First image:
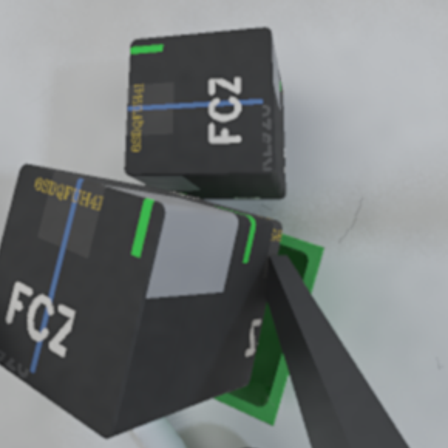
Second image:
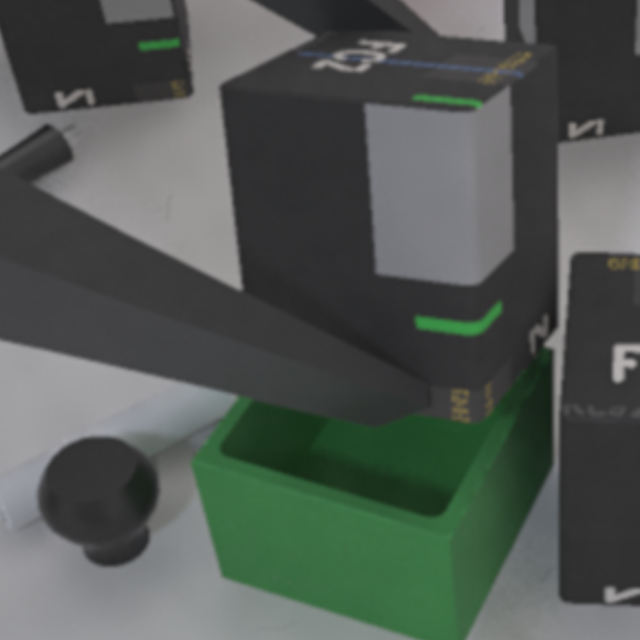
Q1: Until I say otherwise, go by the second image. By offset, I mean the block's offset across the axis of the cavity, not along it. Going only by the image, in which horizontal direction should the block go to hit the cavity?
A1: Leftward

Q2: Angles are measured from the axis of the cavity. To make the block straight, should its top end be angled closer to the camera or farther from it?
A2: It should be angled closer to the camera.

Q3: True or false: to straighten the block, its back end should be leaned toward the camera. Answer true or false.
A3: true

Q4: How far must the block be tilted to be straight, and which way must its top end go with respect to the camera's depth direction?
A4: 20 degrees, top end toward the camera

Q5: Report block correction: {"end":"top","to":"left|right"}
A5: {"end":"top","to":"left"}

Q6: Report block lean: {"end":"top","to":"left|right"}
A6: {"end":"top","to":"right"}

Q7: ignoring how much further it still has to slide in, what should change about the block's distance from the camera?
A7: make it closer

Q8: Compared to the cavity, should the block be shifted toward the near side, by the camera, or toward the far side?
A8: Toward the near side, 2 mm.

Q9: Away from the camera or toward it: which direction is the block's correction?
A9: Toward the camera.

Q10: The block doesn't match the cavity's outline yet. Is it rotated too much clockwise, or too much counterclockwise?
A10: It's rotated too much counterclockwise.

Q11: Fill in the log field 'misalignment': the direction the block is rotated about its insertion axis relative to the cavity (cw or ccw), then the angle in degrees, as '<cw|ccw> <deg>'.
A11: ccw 3

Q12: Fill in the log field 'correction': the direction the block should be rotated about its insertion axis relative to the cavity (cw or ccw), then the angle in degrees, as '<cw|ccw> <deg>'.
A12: cw 3

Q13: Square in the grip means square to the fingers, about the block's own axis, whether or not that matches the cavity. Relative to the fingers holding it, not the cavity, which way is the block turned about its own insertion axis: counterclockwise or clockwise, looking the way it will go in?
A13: Clockwise

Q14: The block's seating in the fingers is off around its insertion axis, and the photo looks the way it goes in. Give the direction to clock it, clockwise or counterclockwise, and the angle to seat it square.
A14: counterclockwise, 19°
